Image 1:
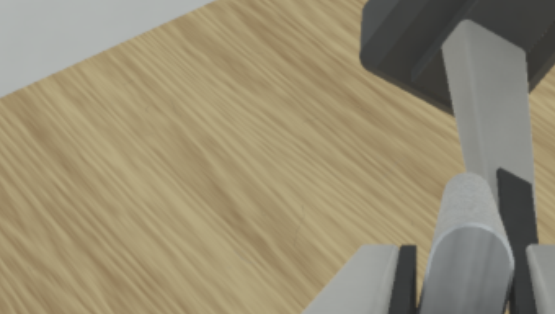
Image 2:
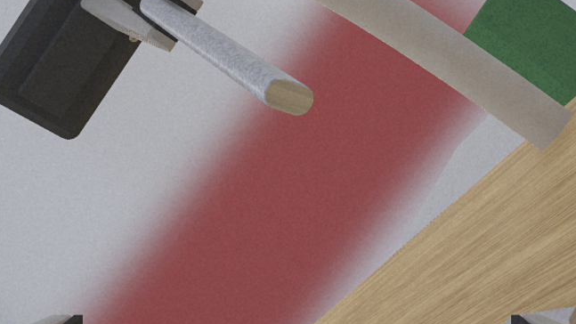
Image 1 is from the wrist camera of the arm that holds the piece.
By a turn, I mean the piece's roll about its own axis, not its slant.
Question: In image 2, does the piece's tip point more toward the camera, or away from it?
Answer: toward

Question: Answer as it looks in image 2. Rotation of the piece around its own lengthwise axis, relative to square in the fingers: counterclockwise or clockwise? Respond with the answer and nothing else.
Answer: counterclockwise
